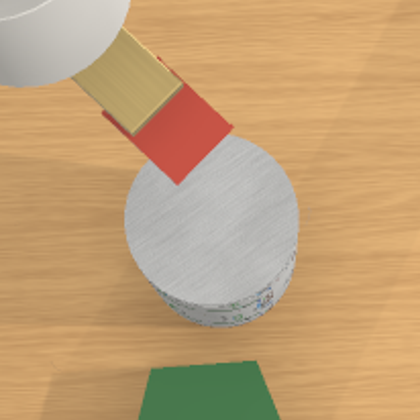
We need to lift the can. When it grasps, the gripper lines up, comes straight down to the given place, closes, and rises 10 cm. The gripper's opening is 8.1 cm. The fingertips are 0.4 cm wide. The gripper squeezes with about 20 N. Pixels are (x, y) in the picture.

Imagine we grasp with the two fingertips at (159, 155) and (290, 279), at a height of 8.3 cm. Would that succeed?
Yes.
